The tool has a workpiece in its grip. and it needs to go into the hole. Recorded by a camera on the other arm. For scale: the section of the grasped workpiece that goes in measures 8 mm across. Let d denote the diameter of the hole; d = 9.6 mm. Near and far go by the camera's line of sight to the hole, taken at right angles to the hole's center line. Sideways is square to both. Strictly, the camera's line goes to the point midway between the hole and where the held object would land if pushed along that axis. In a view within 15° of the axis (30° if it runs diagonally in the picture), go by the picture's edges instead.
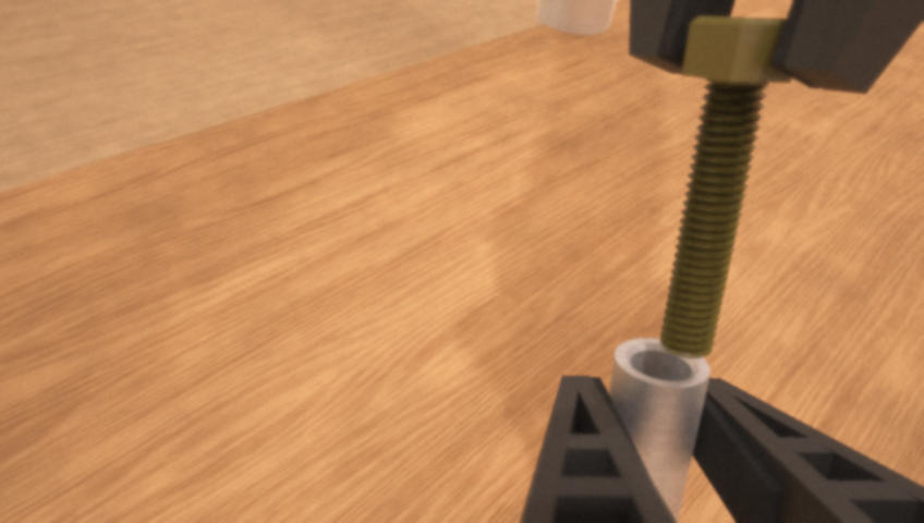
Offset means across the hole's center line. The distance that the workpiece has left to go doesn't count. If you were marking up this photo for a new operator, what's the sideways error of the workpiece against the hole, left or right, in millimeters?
Right, 3.0 mm
